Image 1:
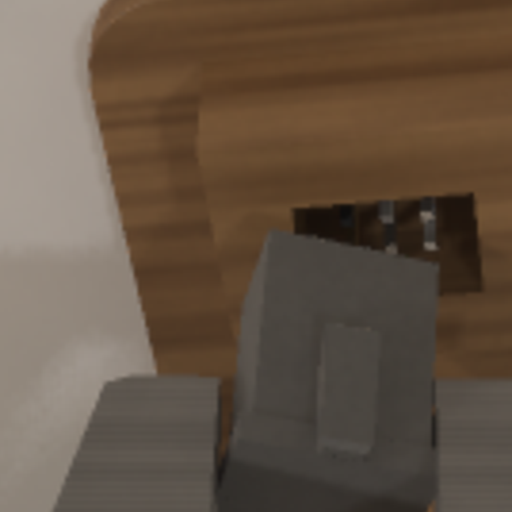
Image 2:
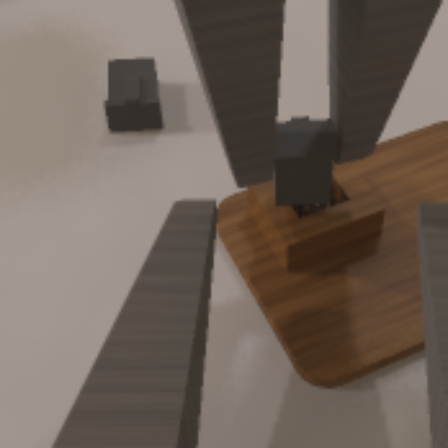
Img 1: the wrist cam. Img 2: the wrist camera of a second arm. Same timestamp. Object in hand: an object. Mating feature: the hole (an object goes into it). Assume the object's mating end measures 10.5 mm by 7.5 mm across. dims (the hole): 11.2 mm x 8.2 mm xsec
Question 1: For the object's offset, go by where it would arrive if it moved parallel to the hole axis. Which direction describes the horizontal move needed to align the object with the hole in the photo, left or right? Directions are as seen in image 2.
Right
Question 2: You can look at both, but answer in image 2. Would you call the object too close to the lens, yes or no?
Yes
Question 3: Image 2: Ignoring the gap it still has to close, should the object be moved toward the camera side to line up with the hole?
No
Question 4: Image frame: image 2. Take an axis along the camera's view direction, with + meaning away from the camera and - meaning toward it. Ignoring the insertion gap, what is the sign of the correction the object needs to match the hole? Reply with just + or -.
+
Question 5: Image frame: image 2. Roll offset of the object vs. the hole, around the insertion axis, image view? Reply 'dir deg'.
cw 21
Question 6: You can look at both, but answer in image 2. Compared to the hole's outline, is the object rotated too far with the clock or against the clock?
with
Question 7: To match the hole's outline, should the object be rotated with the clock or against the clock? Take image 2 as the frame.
against
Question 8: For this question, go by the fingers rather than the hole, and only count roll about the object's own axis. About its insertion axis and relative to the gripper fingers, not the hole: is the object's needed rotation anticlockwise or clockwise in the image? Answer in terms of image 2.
anticlockwise
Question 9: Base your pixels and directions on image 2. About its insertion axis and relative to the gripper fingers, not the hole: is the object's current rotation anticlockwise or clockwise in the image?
clockwise
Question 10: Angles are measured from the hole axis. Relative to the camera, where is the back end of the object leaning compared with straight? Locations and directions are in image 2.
Toward the camera
